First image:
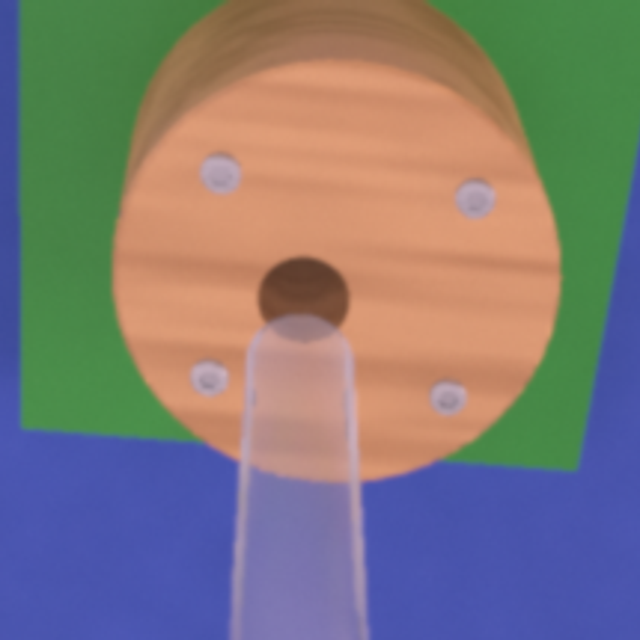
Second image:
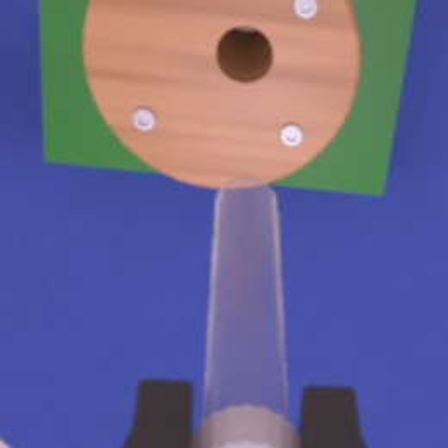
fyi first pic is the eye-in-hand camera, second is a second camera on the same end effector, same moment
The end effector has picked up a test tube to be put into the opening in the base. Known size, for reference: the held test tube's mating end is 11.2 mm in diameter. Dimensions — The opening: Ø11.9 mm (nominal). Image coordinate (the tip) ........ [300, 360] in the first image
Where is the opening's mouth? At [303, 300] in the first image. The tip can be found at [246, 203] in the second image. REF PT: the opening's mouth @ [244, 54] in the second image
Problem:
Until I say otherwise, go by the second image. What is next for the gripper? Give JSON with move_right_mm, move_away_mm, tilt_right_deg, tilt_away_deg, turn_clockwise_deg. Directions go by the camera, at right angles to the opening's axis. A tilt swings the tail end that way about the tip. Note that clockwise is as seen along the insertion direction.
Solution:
{"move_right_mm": -1.7, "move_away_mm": -12.1, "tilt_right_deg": -1, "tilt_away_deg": 1, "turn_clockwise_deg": 0}
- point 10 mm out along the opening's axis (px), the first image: [305, 332]
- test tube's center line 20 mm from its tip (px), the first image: [299, 450]
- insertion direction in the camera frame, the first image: [-0.09, -0.58, 0.81]
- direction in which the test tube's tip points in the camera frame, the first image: [-0.07, -0.59, 0.80]
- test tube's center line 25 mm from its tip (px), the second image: [246, 269]
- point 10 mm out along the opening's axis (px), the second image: [243, 71]
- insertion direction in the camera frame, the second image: [-0.06, -0.60, 0.80]
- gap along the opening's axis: 45 mm
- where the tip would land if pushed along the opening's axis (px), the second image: [250, 112]
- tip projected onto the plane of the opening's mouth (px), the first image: [294, 208]
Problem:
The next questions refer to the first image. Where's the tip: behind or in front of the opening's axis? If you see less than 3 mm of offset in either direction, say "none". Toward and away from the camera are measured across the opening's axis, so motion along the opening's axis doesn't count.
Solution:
in front
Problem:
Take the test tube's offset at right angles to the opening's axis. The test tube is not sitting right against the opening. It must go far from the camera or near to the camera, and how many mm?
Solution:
Far from the camera, by 12 mm.
